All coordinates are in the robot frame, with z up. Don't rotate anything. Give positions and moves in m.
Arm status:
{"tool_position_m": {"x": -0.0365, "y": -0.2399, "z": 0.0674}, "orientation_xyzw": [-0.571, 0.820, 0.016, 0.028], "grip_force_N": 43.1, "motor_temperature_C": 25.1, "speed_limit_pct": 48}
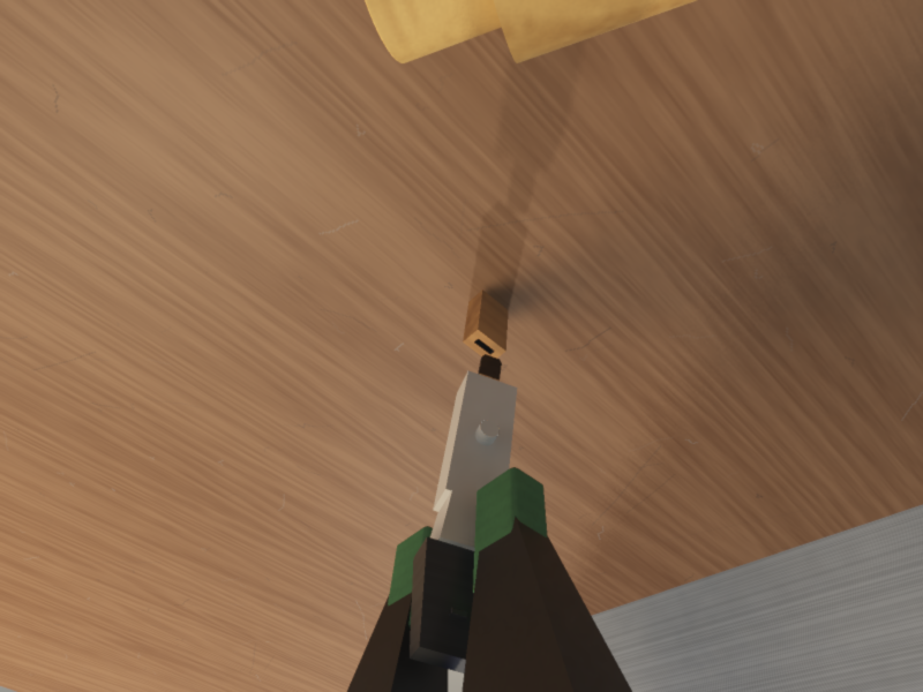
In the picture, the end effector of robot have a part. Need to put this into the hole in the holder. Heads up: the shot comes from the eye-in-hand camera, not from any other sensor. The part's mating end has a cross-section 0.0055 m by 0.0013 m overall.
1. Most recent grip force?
43.1 N
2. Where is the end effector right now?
{"x": -0.0365, "y": -0.2399, "z": 0.0674}
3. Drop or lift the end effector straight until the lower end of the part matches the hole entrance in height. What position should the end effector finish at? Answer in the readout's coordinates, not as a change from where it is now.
{"x": -0.0365, "y": -0.2399, "z": 0.0645}
